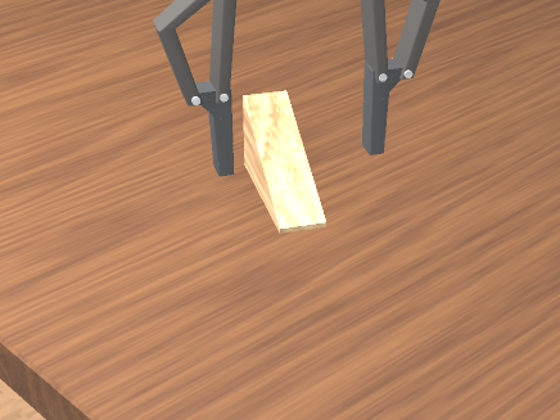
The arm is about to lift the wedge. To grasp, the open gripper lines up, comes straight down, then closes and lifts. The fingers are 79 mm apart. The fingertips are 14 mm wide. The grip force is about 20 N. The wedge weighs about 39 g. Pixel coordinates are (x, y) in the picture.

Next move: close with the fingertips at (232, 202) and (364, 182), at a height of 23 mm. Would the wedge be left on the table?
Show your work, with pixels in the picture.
Way in: clear.
Between the pads: nothing. They close 15 mm short of it.
Answer: Yes.
